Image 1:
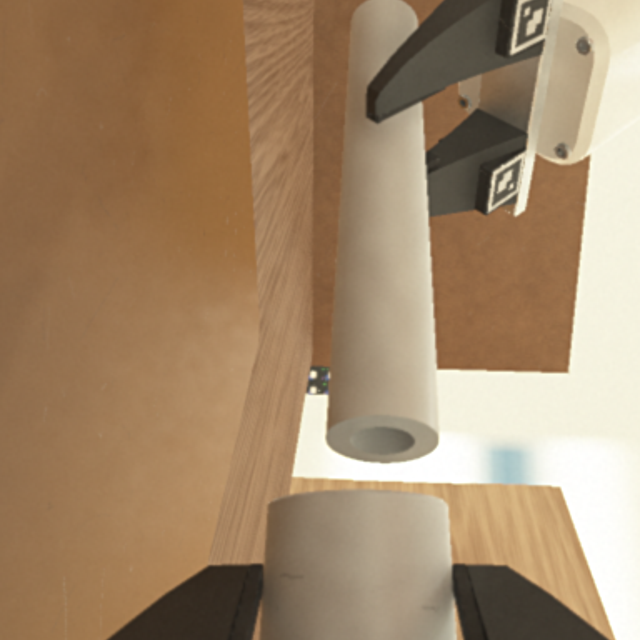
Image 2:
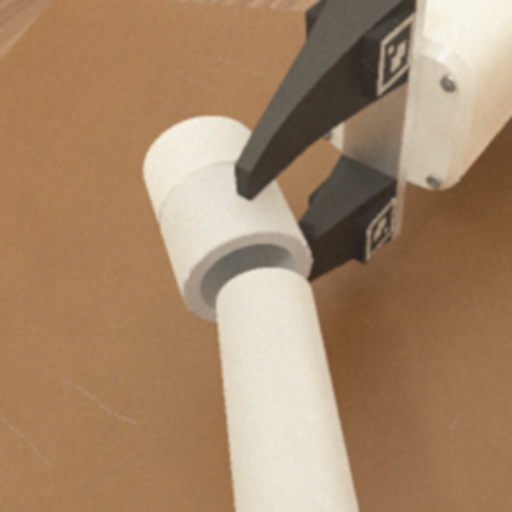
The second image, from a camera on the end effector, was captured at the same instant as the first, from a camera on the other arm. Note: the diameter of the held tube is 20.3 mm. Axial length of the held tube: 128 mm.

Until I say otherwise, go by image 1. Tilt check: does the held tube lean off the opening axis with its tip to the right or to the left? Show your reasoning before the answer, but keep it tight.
Tip at [382, 441]
50 mm back along its center line: [383, 222]
If it were straight, that would be at [377, 197]
The difference has a component of 5.9 px to the right
At about 4.52 px/mm, that's 5.9 / 4.52 = 1.3 mm
Its back end leans asin(1.3 / 50) = 1° that way, so its tip points to the left
=> left
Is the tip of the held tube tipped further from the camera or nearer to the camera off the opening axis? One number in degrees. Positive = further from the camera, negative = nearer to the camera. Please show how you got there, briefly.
Tip at [382, 441]
50 mm back along its center line: [383, 222]
If it were straight, that would be at [377, 197]
The difference has a component of 21.6 px further from the camera
At about 2.25 px/mm, that's 21.6 / 2.25 = 9.6 mm
Its back end leans asin(9.6 / 50) = 11° that way, so its tip points nearer to the camera
=> -11
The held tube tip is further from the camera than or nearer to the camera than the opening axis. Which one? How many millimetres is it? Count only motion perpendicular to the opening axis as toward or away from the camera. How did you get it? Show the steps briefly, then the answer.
Image 1: tip at [382, 441], opening at [357, 504]
Image 2: tip at [264, 300], opening at [249, 279]
Let g be the gap along the axis, d the offset away from image 1's camera, and s the offset to the right in image 1
s ≈ 4.4 mm
In image 1 it looks 10.0 mm out along the axis: 0.99 g - 0.14 d = 10.0
In image 2 it looks 1.4 mm across the axis (right is positive): -0.98 d + 0.19 s = 1.4
Solving: g = 10.0 mm, d = -0.6 mm
=> nearer, 0.6 mm
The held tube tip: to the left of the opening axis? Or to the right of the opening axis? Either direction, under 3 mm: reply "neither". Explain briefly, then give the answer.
Tip at [382, 441], opening at [357, 504]
Gap along the axis ≈ 10.1 mm
Pushed straight in, it lands at [383, 504]
Its miss has a component of 26.2 px to the right
Scale that way ≈ 5.92 px/mm
Offset = 26.2 / 5.92 = 4.4 mm
=> right
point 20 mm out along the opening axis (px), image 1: [357, 385]
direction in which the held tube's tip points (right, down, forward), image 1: [-0.03, 0.70, -0.71]
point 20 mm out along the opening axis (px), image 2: [277, 349]
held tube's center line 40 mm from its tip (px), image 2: [291, 476]
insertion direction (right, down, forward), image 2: [-0.35, -0.68, 0.64]
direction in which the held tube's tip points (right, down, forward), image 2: [-0.16, -0.70, 0.70]
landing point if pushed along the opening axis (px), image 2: [250, 266]
